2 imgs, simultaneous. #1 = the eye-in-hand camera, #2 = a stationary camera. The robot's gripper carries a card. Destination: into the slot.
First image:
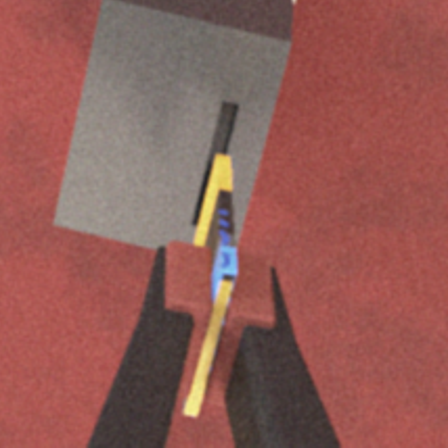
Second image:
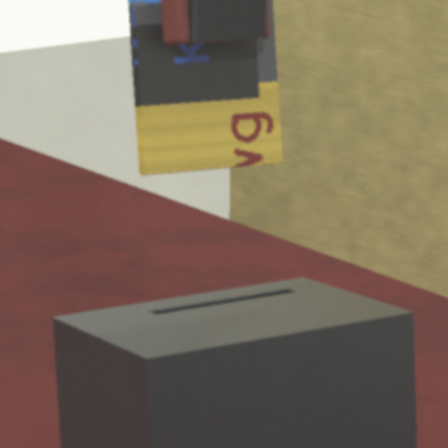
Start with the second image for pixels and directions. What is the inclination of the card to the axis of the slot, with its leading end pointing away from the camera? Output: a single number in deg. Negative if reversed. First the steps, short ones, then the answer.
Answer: Leading end at (212, 169)
10 mm back along its center line: (208, 104)
If it were straight, that would be at (209, 104)
The difference has a component of 0.8 px away from the camera
At about 0.78 px/mm, that's 0.8 / 0.78 = 1.0 mm
Its tail end leans asin(1.0 / 10) = 6° that way, so its leading end points towards the camera
So: -6
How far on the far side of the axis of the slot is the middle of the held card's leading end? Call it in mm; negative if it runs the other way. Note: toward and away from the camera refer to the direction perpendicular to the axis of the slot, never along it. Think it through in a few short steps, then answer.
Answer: The second image: leading end at (212, 169), slot at (223, 301)
The first image: leading end at (206, 220), slot at (214, 166)
Let g be the gap along the axis, d the offset away from the second image's camera, and s the offset to the right in the second image
s ≈ -0.8 mm
In the second image it looks 20.5 mm out along the axis: 0.98 g + 0.22 d = 20.5
In the first image it looks 0.0 mm across the axis (right is positive): 0.84 d - 0.54 s = 0.0
Solving: g = 21.0 mm, d = -0.5 mm
So: -0.5
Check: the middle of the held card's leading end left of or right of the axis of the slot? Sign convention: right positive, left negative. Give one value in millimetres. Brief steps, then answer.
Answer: Leading end at (212, 169), slot at (223, 301)
Gap along the axis ≈ 21.2 mm
Pushed straight in, it lands at (218, 302)
Its miss has a component of 5.3 px left
Scale that way ≈ 6.38 px/mm
Offset = 5.3 / 6.38 = 0.8 mm
So: -0.8
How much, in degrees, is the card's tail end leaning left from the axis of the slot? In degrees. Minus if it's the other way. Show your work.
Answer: Leading end at (212, 169)
10 mm back along its center line: (208, 104)
If it were straight, that would be at (209, 104)
The difference has a component of 1.2 px left
At about 6.49 px/mm, that's 1.2 / 6.49 = 0.2 mm
Its tail end leans asin(0.2 / 10) = 1° that way, so its leading end points right
So: 1
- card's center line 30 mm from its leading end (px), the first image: (209, 336)
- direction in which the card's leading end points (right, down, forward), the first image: [0.00, -0.34, 0.94]
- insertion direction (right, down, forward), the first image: [0.09, -0.29, 0.95]
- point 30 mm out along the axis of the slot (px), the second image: (215, 111)
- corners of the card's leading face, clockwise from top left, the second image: (139, 175), (276, 162), (282, 163), (145, 175)
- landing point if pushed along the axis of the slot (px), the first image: (215, 161)
